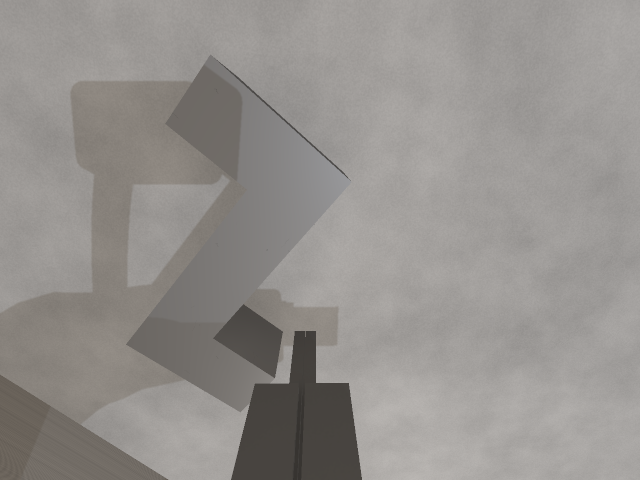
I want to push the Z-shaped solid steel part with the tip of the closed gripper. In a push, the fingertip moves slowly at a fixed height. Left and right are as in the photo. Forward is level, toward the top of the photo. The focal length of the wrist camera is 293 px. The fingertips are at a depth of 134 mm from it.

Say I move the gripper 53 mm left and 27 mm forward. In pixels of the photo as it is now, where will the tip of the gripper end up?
[180, 290]

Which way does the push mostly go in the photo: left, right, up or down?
left

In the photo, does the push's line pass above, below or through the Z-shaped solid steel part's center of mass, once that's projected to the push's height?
Below it

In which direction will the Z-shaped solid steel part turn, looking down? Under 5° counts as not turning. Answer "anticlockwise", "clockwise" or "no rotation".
clockwise

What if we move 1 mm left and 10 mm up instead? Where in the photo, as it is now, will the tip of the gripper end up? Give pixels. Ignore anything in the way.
[302, 357]
